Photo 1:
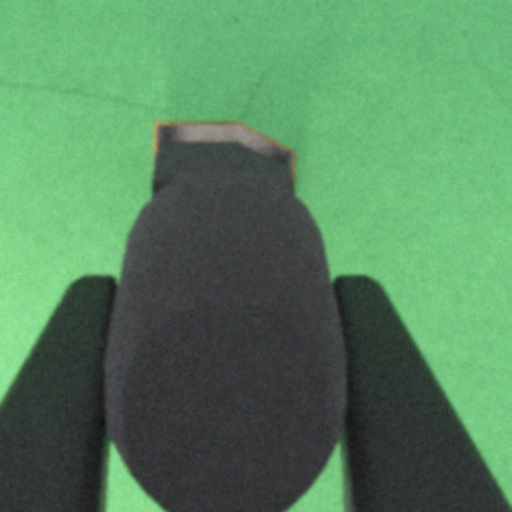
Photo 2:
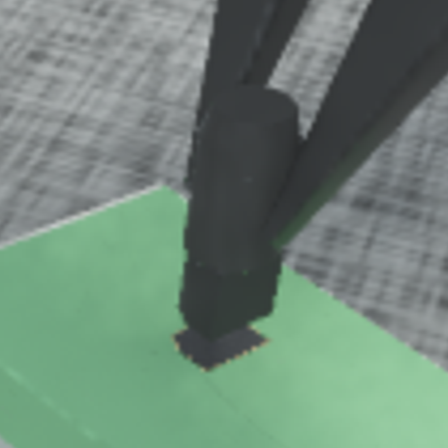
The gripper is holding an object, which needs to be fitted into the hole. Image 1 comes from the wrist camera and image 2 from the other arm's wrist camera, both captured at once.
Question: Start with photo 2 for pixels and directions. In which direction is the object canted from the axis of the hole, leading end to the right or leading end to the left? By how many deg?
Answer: 0°
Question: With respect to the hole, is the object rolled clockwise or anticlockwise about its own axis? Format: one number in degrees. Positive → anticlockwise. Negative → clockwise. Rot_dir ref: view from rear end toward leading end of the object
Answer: 0
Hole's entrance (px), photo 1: [224, 217]
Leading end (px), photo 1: [224, 232]
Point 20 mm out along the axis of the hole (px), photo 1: [224, 282]
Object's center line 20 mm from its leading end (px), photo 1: [225, 303]
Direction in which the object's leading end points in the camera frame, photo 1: [0.00, -0.15, 0.99]
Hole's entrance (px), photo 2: [216, 340]
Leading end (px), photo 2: [220, 313]
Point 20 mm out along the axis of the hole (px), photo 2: [232, 251]
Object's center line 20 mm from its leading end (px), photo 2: [235, 222]
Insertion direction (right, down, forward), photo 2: [-0.12, 0.74, 0.66]
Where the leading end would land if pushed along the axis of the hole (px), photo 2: [216, 340]
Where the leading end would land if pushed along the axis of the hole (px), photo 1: [224, 214]
